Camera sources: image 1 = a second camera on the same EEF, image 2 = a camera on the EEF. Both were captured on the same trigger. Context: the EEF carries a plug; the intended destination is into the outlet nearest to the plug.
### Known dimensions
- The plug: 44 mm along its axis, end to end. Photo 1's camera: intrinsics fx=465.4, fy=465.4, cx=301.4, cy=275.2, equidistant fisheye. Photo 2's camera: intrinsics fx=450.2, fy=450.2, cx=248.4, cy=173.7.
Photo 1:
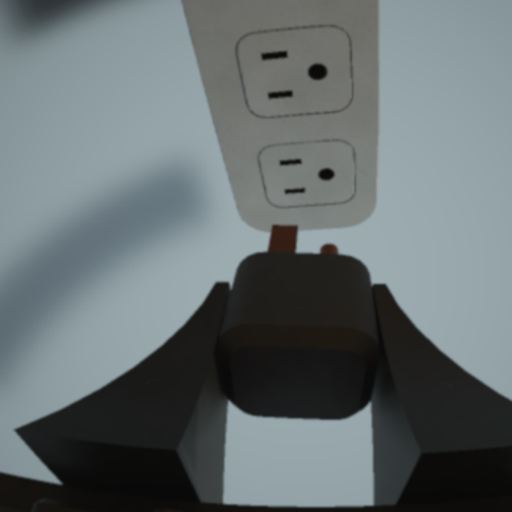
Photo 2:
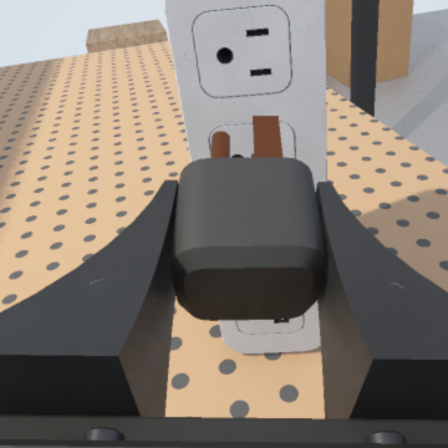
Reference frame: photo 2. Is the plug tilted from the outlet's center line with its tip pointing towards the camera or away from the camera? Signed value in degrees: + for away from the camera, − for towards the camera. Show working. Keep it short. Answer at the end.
If it were straight, the plug would be seen about 25° from end-on
It's seen about 42° from end-on
Its back end leans 42 - 25 = 17° away from the camera, so its tip points towards the camera
=> -17
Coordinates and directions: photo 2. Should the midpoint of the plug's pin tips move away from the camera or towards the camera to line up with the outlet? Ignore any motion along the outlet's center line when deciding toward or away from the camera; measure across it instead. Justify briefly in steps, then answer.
Photo 2: tip at (244, 136), outlet at (243, 54)
Photo 1: tip at (305, 249), outlet at (308, 175)
Let g be the gap along the axis, d the offset away from photo 2's camera, and s the offset to the right in photo 2
s ≈ 2.6 mm
In photo 2 it looks 20.0 mm out along the axis: 0.25 g + 0.97 d - 0.03 s = 20.0
In photo 1 it looks 18.4 mm out along the axis: 0.66 g - 0.74 d - 0.1 s = 18.4
Solving: g = 39.9 mm, d = 10.4 mm
=> towards
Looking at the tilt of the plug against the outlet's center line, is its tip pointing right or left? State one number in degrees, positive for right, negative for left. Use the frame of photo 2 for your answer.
-5
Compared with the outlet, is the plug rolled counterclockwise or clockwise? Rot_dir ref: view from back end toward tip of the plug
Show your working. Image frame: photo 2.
Across its tip, its midline runs from (211, 136) to (276, 136)
Matched to the outlet, that would run from (212, 139) to (276, 133)
So it's rolled about 6° clockwise
=> clockwise
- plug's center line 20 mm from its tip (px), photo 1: (302, 299)
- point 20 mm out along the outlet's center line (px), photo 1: (309, 220)
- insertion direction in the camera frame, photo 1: [-0.01, -0.81, 0.59]
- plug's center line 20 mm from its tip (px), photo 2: (245, 196)
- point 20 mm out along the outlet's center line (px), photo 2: (240, 72)
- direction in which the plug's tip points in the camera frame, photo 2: [-0.03, -0.73, 0.69]
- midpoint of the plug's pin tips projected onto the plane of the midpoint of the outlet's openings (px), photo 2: (247, 86)
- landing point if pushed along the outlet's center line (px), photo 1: (303, 150)
